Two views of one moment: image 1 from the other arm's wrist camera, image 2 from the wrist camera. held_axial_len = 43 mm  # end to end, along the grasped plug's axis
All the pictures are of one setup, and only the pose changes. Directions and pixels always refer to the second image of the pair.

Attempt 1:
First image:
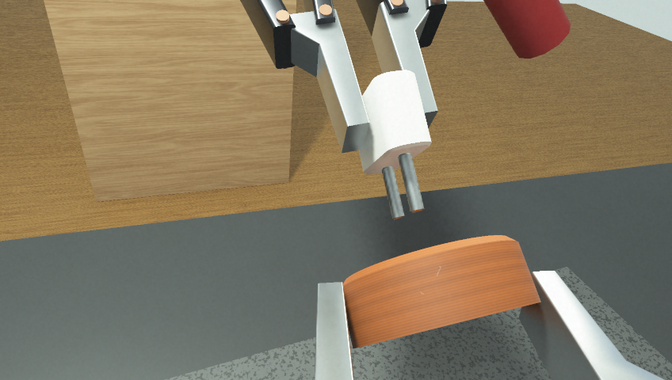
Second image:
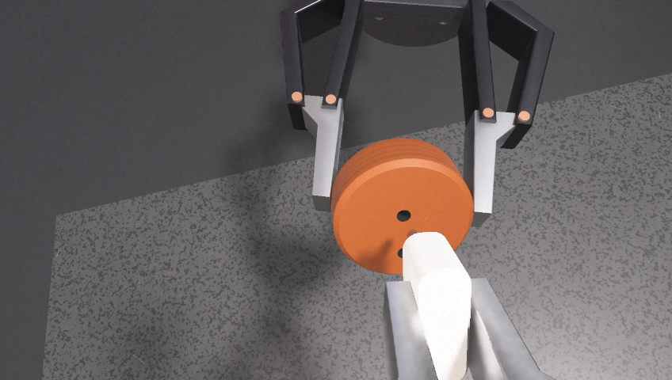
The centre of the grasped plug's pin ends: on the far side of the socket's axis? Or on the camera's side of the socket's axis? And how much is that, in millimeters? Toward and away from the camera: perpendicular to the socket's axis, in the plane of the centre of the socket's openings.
2 mm to the camera's side
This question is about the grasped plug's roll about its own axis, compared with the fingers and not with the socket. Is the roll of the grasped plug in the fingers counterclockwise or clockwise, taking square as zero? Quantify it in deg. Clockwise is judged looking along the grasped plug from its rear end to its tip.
4° counterclockwise
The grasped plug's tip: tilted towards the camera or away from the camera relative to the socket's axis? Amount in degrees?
11° away
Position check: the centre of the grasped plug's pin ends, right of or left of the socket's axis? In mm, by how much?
1 mm right
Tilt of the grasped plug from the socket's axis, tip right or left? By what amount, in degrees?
3° left
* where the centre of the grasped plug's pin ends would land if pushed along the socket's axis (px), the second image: (404, 230)
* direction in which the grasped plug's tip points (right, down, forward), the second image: [-0.05, -0.34, 0.94]

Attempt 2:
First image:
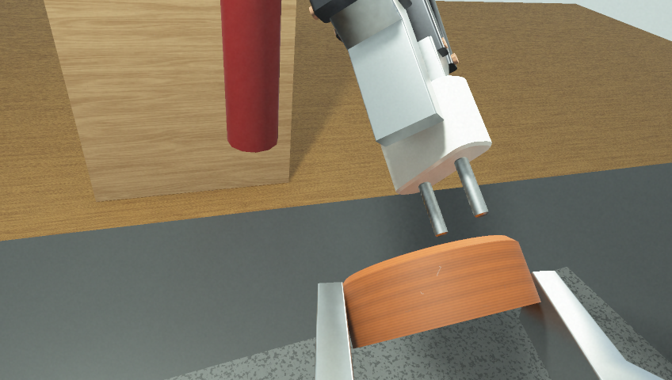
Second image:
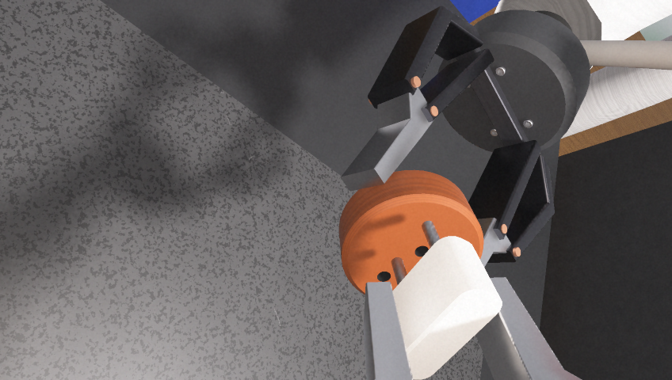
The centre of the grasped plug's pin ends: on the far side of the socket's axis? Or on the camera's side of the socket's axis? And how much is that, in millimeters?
16 mm to the camera's side
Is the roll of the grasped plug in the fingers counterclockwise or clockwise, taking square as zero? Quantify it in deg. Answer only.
31° clockwise
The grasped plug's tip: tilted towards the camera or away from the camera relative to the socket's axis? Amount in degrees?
2° towards
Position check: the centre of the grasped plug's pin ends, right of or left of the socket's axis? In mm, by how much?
5 mm right
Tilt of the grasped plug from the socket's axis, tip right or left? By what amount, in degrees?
2° left
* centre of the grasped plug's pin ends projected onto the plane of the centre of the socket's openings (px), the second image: (407, 230)
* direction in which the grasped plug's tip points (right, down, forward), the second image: [-0.09, -0.54, 0.84]

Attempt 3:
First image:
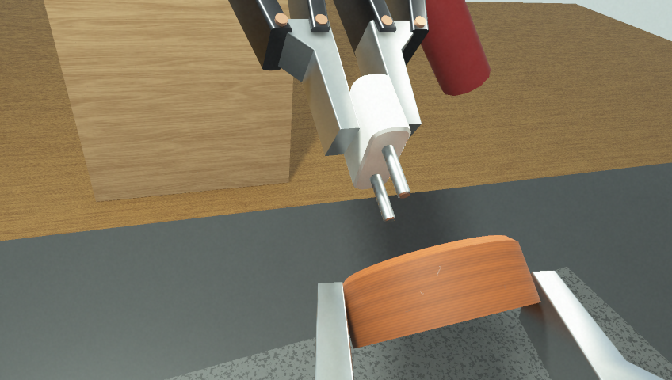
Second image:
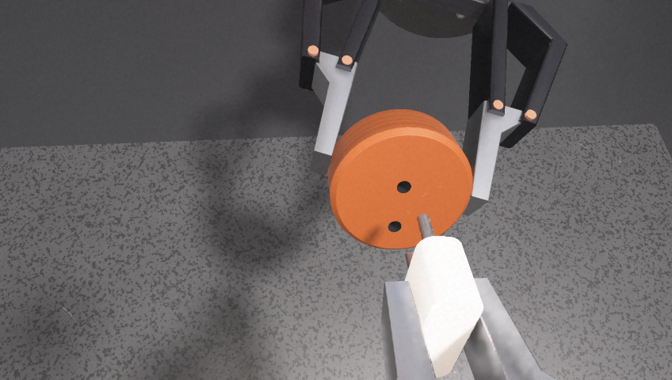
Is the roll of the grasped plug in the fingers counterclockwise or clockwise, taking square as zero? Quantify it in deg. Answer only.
6° clockwise
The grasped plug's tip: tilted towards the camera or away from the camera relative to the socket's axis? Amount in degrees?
7° towards
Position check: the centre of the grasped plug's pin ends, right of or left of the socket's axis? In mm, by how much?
3 mm right
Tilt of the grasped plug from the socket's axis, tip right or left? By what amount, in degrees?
4° right
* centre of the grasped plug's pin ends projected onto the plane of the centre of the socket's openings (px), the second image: (406, 206)
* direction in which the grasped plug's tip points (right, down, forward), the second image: [-0.04, -0.62, 0.78]
